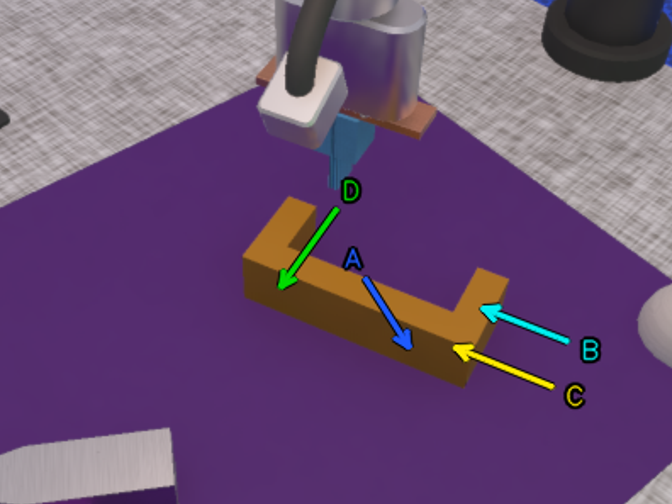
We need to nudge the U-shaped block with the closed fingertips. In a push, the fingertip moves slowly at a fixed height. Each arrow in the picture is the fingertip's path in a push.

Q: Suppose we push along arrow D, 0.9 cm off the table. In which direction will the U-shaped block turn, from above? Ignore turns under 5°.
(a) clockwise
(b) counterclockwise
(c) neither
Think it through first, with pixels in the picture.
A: The push goes from (336, 209) to (281, 286).
In the picture, it goes mostly down.
The center of mass is at (366, 298). Projected to the push's height, it's at (365, 308).
The push's line passes left of the center of mass.
Pushing down, left of the center of mass, turns it counterclockwise.
Answer: b
